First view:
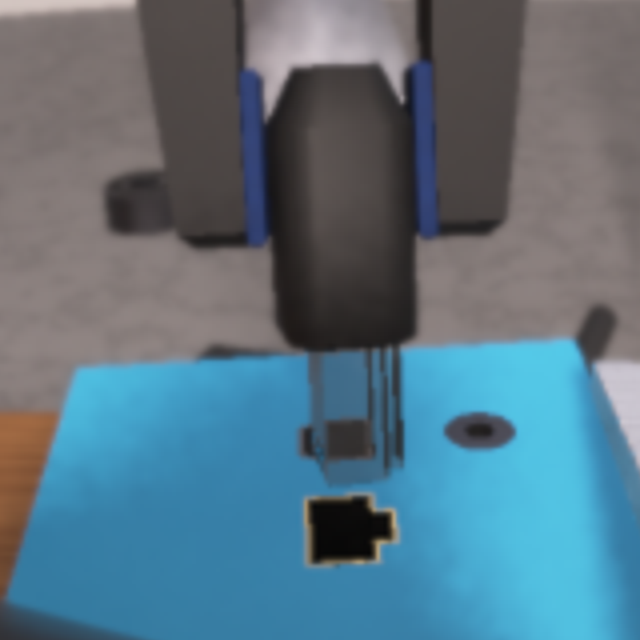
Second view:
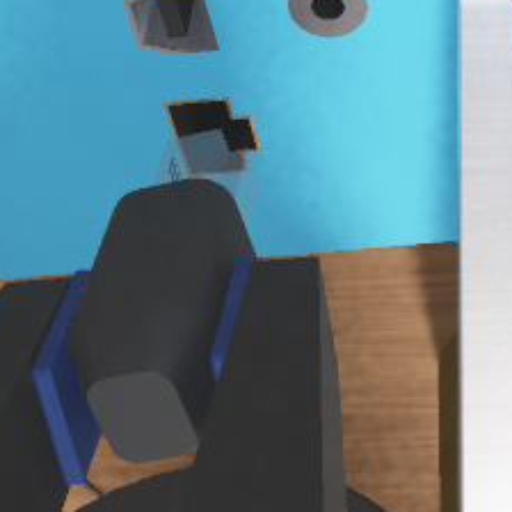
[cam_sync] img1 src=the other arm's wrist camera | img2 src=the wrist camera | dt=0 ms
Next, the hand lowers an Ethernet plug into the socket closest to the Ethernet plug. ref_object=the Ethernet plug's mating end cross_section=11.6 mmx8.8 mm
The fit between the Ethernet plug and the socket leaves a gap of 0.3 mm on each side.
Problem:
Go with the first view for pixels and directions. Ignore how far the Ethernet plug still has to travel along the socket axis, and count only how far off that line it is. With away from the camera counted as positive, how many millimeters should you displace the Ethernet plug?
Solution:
-1 mm

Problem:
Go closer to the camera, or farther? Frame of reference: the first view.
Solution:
Closer.

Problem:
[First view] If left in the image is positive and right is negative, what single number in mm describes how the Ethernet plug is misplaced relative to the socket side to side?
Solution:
-1 mm

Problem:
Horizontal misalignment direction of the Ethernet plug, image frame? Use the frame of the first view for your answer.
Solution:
right

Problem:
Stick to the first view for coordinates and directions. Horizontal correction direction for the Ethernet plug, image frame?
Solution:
left

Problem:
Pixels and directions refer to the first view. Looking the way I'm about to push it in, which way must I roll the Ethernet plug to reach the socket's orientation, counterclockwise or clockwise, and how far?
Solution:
Clockwise, 8°.

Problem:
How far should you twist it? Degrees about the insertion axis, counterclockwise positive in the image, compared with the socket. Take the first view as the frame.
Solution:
-8

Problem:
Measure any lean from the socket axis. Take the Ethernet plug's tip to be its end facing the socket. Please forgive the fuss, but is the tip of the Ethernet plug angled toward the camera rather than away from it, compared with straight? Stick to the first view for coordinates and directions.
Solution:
Yes
